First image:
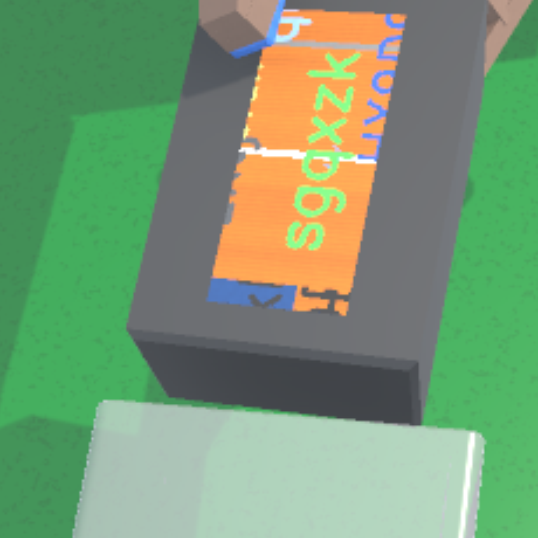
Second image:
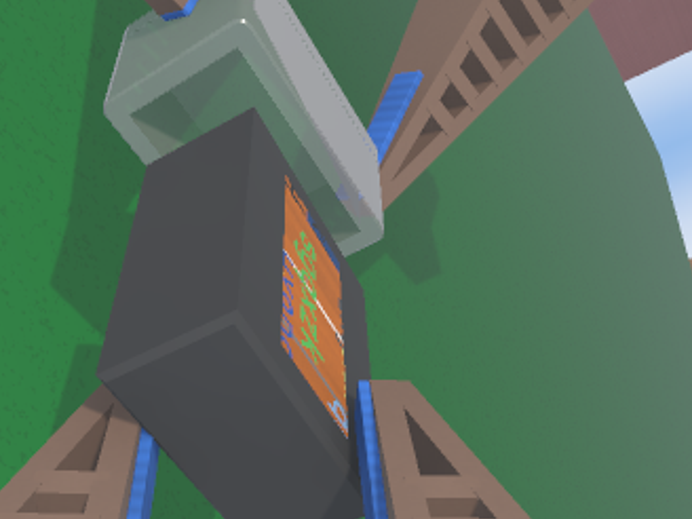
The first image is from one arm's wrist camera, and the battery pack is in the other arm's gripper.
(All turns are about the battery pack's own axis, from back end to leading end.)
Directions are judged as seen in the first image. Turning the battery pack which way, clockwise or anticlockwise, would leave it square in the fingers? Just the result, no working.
Anticlockwise
